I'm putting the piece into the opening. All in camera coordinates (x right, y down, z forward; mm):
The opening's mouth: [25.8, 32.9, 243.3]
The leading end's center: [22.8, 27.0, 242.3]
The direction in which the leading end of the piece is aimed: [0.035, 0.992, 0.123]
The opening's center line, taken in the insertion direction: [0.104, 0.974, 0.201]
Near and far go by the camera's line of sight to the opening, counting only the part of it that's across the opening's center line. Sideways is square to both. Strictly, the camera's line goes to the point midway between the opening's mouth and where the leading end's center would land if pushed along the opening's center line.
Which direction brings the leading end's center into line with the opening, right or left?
Right
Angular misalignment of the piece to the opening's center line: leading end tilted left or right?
Left
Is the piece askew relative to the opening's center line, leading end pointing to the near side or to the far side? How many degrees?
5° to the near side
